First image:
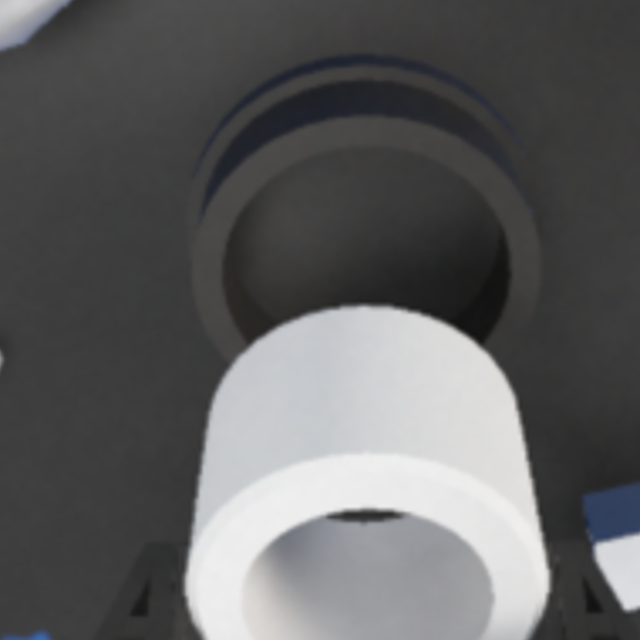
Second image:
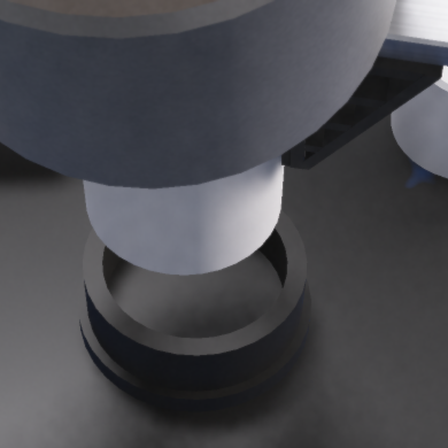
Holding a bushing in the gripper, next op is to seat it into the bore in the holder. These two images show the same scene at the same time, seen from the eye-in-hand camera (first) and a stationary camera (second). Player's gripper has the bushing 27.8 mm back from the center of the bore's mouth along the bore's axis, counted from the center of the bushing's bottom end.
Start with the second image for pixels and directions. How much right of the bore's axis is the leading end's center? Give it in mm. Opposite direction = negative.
-2.2
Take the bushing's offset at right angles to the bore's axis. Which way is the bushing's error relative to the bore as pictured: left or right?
Left
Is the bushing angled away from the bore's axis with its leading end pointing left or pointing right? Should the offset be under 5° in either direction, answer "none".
none
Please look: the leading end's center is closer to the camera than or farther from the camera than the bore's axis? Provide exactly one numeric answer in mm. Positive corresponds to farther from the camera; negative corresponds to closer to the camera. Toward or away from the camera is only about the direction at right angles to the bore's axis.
-6.1
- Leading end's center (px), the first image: (363, 440)
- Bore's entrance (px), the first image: (367, 278)
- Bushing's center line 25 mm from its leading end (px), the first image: (367, 587)
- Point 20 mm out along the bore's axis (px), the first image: (371, 359)
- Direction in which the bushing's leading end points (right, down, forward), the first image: [0.00, -0.69, 0.73]
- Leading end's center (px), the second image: (183, 196)
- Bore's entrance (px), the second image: (195, 261)
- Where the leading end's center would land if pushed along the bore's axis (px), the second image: (184, 285)
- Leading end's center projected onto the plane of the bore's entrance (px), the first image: (358, 319)
